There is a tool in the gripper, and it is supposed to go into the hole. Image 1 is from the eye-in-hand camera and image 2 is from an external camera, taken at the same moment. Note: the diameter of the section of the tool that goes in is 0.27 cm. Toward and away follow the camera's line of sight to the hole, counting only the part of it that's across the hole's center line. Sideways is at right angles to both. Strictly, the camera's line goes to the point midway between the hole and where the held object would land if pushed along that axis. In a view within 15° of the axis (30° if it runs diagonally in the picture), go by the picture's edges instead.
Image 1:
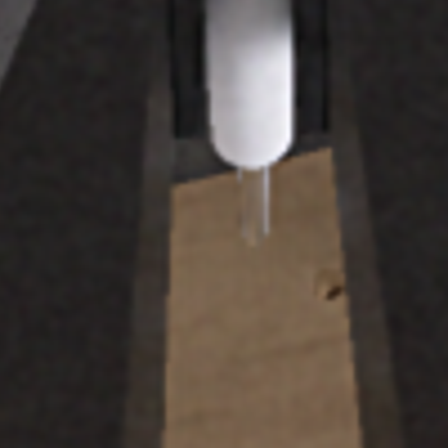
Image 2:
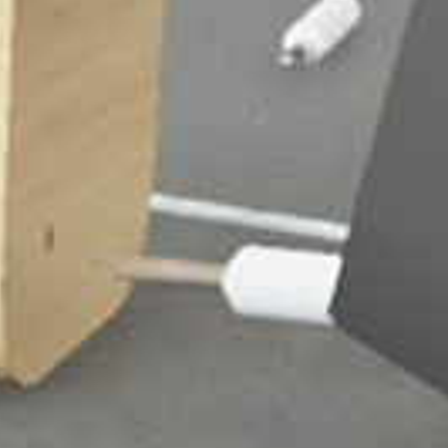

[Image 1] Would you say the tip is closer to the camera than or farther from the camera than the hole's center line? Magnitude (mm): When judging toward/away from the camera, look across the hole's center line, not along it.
5.9 mm farther

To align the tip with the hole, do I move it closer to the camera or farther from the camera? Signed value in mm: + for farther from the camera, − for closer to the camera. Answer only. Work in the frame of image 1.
-5.9

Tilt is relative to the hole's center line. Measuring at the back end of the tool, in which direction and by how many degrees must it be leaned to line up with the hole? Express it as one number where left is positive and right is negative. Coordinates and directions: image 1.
+14.3°

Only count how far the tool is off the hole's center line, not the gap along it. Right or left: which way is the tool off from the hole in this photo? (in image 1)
It's off to the left.

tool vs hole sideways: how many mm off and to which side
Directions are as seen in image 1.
4.2 mm, left

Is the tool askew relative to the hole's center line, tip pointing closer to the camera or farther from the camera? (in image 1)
Farther

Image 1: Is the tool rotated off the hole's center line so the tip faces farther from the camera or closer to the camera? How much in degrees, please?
13.2° farther
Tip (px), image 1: (255, 249)
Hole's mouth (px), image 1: (328, 283)
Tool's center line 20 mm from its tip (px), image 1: (251, 128)
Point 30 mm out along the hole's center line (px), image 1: (214, 80)
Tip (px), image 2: (86, 263)
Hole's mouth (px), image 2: (49, 240)
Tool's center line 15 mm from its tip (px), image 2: (208, 276)
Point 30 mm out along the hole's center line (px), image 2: (338, 276)
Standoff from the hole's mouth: 2.2 mm
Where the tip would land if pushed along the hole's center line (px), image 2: (65, 260)
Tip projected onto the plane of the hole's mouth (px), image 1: (263, 263)

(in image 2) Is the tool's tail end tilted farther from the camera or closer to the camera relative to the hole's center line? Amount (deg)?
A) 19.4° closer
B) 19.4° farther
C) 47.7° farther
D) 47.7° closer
A

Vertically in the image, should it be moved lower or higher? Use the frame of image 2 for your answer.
Higher

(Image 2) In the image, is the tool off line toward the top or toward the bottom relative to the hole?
Toward the bottom
